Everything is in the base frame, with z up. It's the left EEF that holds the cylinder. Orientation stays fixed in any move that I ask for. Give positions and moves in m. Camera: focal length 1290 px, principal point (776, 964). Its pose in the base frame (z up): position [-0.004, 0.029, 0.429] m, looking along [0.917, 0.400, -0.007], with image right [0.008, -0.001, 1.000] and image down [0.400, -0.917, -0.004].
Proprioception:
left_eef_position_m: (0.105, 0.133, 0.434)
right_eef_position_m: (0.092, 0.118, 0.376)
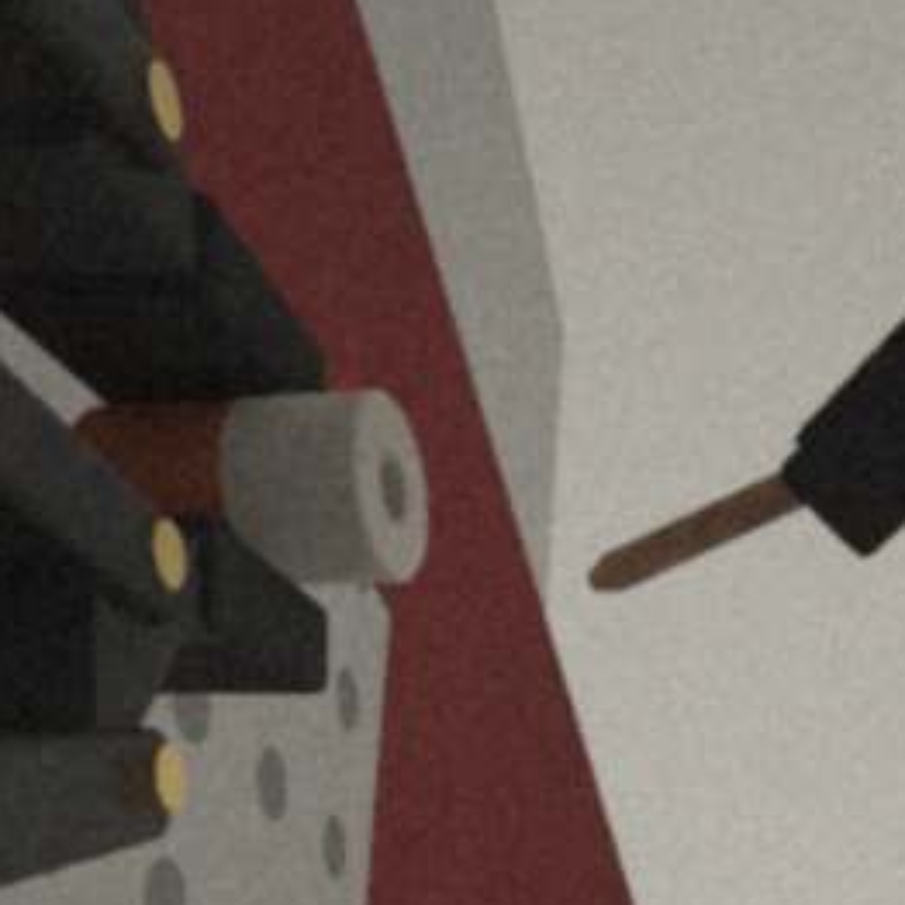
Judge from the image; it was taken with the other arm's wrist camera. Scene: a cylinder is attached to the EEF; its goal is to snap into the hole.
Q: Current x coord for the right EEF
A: 0.092
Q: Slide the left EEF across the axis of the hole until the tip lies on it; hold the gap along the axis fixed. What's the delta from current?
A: (-0.029, -0.013, -0.003)
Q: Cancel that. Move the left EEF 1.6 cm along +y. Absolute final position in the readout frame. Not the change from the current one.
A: (0.105, 0.149, 0.434)
